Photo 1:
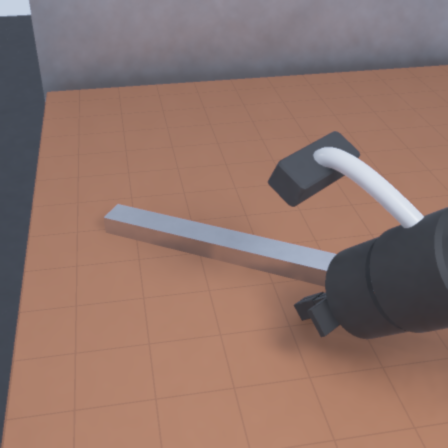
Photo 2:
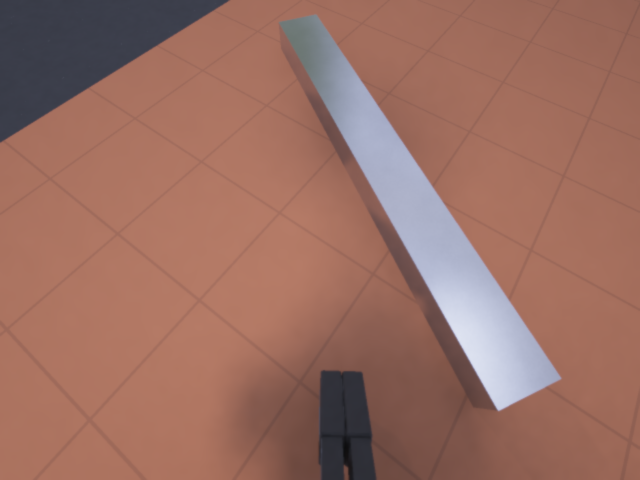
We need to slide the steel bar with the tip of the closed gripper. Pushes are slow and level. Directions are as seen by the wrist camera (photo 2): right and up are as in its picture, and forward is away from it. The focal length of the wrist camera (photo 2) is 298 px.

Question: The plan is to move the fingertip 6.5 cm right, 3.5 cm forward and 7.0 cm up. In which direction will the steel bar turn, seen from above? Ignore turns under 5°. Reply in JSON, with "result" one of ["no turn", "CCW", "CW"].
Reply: {"result": "CCW"}

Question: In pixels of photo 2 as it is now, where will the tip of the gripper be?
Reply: (465, 211)
